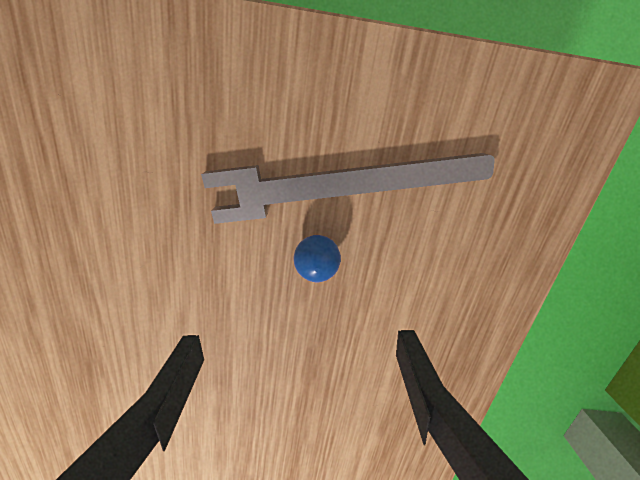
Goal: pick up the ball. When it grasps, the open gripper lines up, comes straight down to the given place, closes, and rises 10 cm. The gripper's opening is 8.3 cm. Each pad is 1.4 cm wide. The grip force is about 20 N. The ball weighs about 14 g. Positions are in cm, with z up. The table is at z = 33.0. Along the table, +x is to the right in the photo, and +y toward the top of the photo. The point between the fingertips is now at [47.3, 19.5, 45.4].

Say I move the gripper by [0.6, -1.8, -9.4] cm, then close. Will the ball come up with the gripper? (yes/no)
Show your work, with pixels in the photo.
Open fingertips: [256, 273] and [371, 270]
Their height above the table: 3.0 cm
Way in: clear.
The fingers overlap it by 0.5 cm from their tips.
They meet a corner or a slope.
That's too steep for friction to hold.
Answer: no

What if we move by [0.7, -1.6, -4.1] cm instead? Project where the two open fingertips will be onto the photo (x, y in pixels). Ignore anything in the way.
[242, 317] and [389, 314]

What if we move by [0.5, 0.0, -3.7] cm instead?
[235, 297] and [390, 293]

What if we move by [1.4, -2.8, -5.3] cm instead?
[260, 319] and [395, 316]

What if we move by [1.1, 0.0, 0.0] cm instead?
[227, 347] and [422, 342]

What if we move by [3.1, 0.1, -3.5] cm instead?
[282, 297] and [440, 294]

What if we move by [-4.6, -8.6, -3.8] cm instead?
[170, 408] and [299, 405]

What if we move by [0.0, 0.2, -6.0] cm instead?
[234, 272] and [373, 269]

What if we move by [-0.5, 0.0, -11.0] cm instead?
[245, 242] and [356, 239]
